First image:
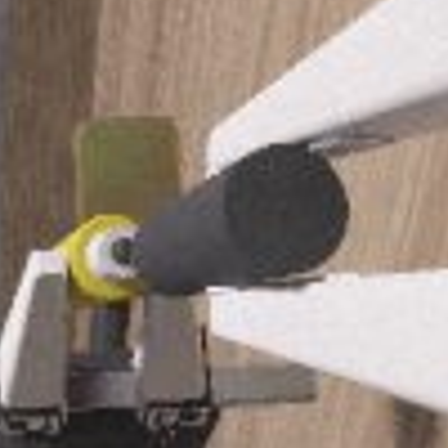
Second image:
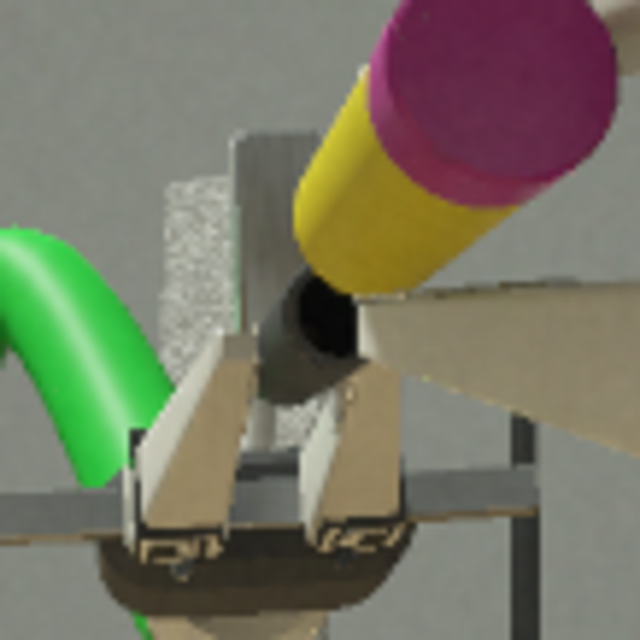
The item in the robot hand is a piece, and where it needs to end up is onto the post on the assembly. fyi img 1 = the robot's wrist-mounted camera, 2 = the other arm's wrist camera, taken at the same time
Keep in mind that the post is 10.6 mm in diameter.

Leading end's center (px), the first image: (176, 251)

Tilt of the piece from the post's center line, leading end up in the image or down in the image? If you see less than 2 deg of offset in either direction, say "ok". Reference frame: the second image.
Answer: ok

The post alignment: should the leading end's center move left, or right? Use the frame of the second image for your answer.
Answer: Left

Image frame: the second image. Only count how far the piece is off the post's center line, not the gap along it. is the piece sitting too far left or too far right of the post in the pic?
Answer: too far right
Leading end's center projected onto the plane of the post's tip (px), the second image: (363, 290)
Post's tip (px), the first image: (131, 247)
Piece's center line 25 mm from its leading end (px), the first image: (215, 236)
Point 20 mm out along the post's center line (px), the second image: (318, 283)

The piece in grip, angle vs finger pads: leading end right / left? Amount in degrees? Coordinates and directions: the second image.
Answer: 0 deg

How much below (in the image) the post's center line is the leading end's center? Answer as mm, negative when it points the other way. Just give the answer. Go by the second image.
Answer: 4.2

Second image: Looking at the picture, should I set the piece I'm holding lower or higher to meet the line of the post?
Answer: higher
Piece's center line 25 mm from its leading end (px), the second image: (313, 337)
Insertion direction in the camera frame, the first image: [-0.22, 0.00, 0.98]
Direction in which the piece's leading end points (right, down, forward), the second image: [0.15, -0.11, -0.98]
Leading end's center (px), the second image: (340, 312)
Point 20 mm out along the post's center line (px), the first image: (153, 236)
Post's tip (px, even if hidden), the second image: (342, 255)
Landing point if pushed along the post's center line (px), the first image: (154, 260)
